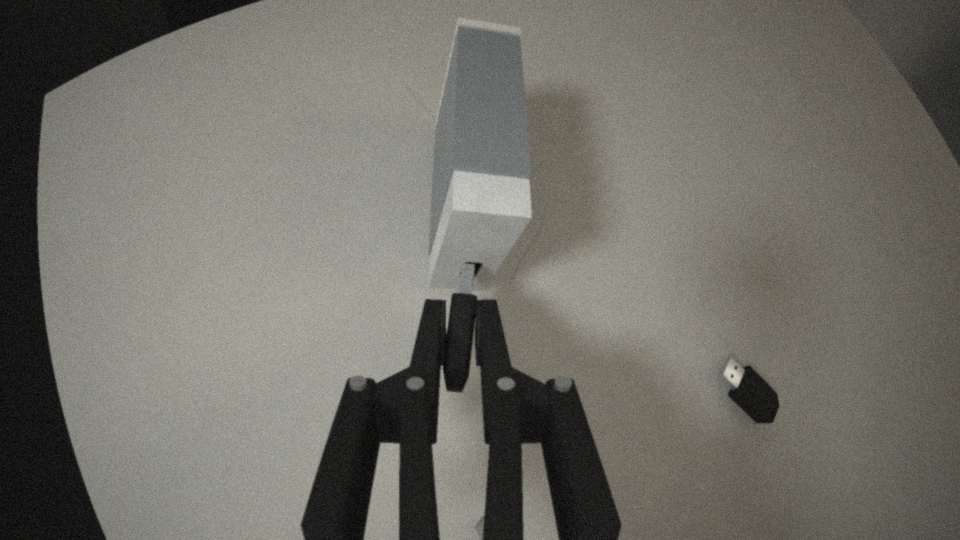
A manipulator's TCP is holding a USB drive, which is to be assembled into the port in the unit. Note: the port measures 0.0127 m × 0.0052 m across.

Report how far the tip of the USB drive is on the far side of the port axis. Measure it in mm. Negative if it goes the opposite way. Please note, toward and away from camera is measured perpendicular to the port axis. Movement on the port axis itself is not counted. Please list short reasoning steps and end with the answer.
Tip at (468, 269), port at (470, 269)
Gap along the axis ≈ 1.4 mm
Pushed straight in, it lands at (468, 266)
Its miss has a component of 3.4 px towards the camera
Scale that way ≈ 1.0 px/mm
Offset = 3.4 / 1.0 = 3.4 mm
=> -3.4
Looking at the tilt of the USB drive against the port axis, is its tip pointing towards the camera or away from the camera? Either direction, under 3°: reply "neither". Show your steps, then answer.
Tip at (468, 269)
30 mm back along its center line: (458, 350)
If it were straight, that would be at (467, 351)
The difference has a component of 0.2 px away from the camera
At about 0.55 px/mm, that's 0.2 / 0.55 = 0.4 mm
Its tail end leans asin(0.4 / 30) = 1° that way, so its tip points towards the camera
=> neither
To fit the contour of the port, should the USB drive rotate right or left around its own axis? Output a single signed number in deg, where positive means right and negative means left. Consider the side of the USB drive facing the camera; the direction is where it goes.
9
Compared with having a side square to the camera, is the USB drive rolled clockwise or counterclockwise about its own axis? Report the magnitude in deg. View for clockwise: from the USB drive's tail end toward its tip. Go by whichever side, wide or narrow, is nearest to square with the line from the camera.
Counterclockwise, 1°
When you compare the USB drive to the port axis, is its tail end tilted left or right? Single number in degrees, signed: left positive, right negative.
6
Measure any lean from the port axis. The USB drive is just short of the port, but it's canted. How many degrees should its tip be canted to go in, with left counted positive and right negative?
+6°
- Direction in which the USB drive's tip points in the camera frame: [0.10, -0.93, 0.35]
